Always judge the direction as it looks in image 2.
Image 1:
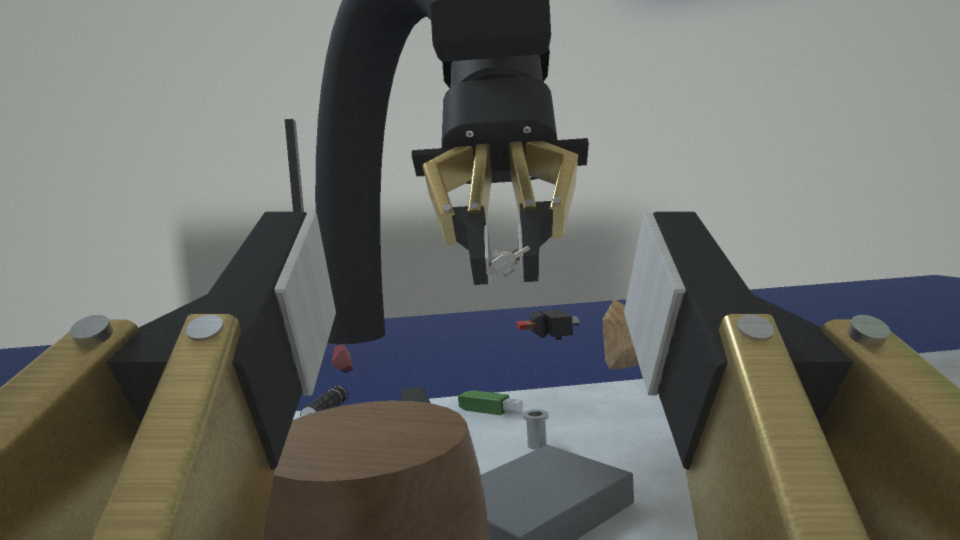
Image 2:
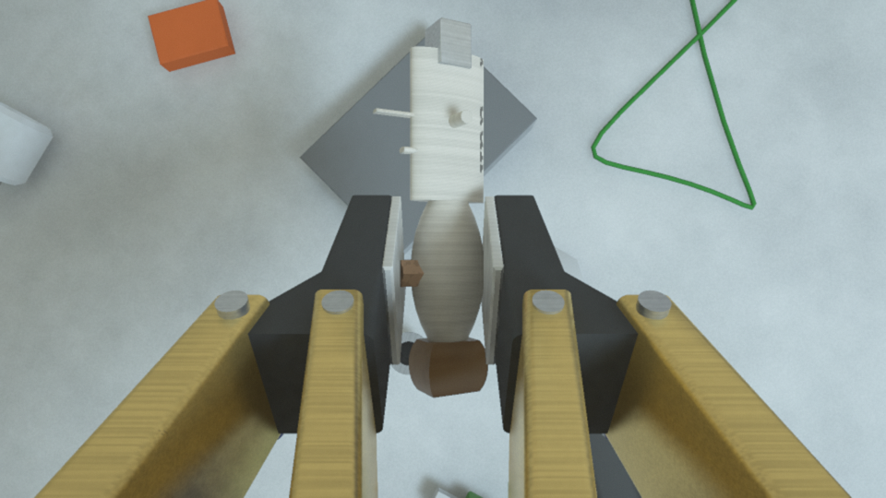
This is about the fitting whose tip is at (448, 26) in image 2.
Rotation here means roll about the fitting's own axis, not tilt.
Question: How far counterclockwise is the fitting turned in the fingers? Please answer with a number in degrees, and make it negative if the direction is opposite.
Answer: -28.1

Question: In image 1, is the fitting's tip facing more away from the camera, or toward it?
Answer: toward

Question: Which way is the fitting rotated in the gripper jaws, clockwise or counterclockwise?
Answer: clockwise
